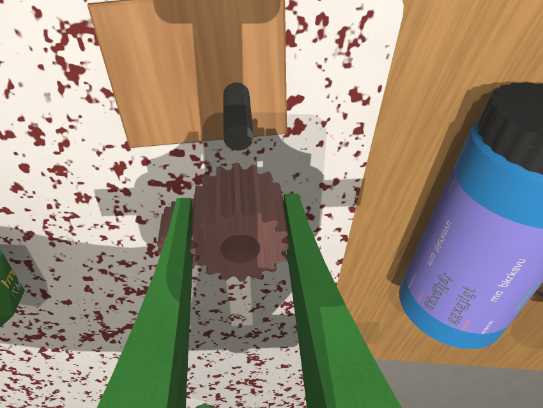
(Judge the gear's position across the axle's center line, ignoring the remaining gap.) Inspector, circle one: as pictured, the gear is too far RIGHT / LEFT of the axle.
Left
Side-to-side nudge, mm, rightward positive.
1.0 mm
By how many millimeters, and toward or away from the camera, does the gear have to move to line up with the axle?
5.4 mm toward the camera.
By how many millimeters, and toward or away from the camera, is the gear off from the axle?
5.4 mm away from the camera.
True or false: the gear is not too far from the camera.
False
